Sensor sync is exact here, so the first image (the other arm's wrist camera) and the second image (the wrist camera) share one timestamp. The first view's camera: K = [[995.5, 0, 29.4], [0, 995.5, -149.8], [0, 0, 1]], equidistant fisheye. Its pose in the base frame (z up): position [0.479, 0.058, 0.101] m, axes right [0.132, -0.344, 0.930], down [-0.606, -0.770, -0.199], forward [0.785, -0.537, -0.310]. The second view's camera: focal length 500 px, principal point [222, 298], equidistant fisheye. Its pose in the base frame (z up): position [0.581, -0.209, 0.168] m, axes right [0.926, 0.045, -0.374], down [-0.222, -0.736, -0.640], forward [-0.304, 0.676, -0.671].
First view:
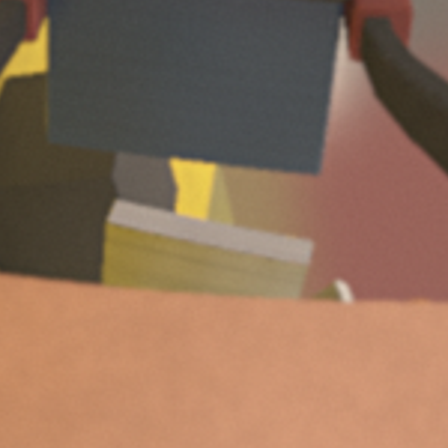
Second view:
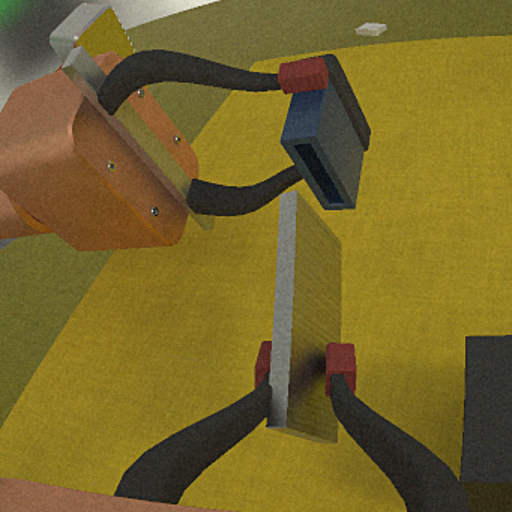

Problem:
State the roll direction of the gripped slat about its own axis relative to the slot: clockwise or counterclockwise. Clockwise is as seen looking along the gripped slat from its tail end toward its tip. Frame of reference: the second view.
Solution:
Counterclockwise

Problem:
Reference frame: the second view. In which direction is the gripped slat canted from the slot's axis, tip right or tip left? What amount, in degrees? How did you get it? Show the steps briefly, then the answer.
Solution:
Tip at [313, 219]
50 mm back along its center line: [308, 373]
If it were straight, that would be at [278, 370]
The difference has a component of 30.3 px right
At about 3.54 px/mm, that's 30.3 / 3.54 = 8.6 mm
Its tail end leans asin(8.6 / 50) = 10° that way, so its tip points left
Answer: 10° left

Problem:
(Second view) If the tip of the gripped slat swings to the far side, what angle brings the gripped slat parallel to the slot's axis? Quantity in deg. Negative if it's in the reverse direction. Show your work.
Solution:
If it were straight, the gripped slat would be seen about 60° from end-on
It's seen about 59° from end-on
Its tail end leans 60 - 59 = 1° to the near side, so its tip points to the far side
Answer: -1

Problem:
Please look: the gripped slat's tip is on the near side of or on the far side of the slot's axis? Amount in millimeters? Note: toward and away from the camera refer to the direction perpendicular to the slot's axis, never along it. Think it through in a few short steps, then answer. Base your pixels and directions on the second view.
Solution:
The second view: tip at [313, 219], slot at [320, 177]
The first view: tip at [210, 232], slot at [188, 137]
Let g be the gap along the axis, d the offset away from the second view's camera, and s the offset to the right in the second view
s ≈ 0.5 mm
In the second view it looks 13.7 mm out along the axis: 0.82 g + 0.58 d = 13.7
In the first view it looks 4.8 mm across the axis (right is positive): -0.93 d - 0.36 s = 4.8
Solving: g = 20.5 mm, d = -5.4 mm
Answer: 5.4 mm to the near side

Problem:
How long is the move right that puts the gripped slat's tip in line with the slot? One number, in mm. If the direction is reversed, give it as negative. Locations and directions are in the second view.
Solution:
-0.5

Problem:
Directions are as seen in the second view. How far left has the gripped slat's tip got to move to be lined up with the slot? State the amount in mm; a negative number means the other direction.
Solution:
+0.5

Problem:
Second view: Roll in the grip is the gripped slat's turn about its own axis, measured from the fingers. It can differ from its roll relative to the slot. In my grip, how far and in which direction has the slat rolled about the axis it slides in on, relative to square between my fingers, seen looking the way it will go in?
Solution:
24° counterclockwise

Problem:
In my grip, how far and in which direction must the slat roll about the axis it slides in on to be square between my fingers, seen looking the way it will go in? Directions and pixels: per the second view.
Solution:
24° clockwise
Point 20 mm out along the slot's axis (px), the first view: [180, 237]
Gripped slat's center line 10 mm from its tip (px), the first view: [203, 269]
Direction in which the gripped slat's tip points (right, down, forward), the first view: [-0.01, -0.89, -0.46]
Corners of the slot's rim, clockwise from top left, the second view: [292, 146], [309, 144], [344, 204], [329, 205]
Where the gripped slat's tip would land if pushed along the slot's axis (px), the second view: [323, 168]
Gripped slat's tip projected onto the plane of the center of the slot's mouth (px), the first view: [219, 130]

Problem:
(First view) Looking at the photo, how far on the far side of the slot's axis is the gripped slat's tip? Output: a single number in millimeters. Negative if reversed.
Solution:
+2.5

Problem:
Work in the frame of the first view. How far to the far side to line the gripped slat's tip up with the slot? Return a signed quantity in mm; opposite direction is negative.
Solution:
-2.5
